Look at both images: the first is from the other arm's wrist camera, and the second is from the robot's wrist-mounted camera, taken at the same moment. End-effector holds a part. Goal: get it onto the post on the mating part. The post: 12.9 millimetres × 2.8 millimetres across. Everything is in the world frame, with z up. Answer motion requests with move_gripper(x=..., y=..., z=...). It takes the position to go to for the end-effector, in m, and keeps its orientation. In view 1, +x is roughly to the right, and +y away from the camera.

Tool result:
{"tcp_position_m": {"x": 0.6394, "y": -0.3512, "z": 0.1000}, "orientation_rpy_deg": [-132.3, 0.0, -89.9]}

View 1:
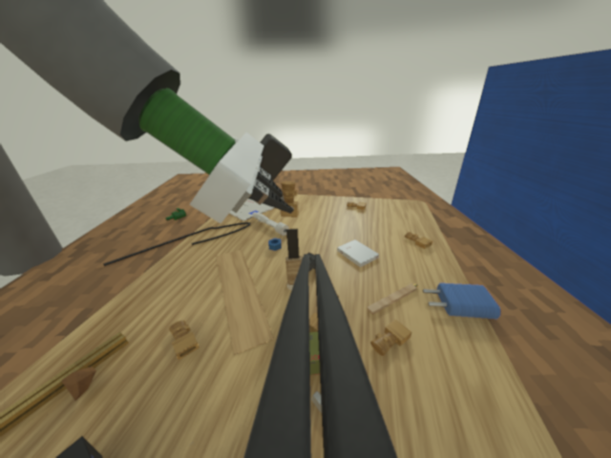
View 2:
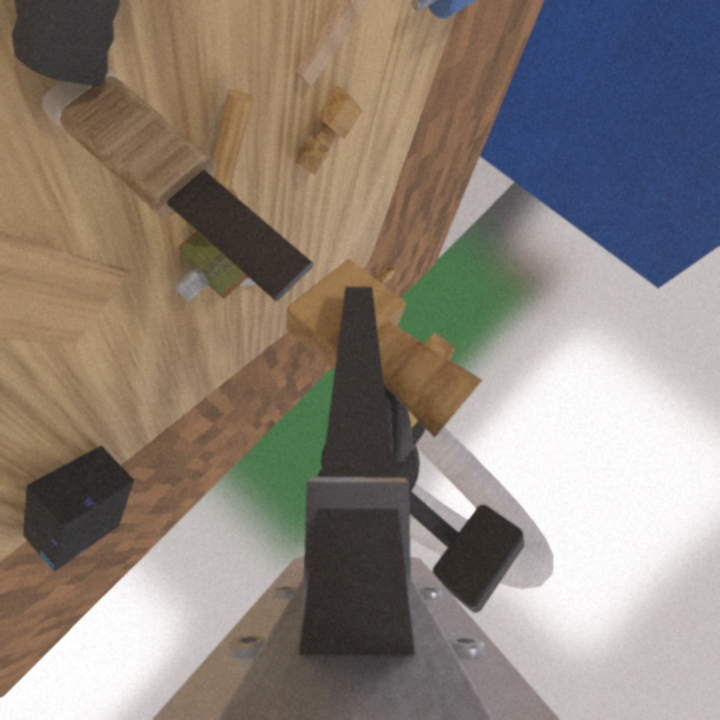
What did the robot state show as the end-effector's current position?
{"x": 0.6394, "y": -0.3512, "z": 0.1000}

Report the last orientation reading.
[-132.3, 0.0, -89.9]
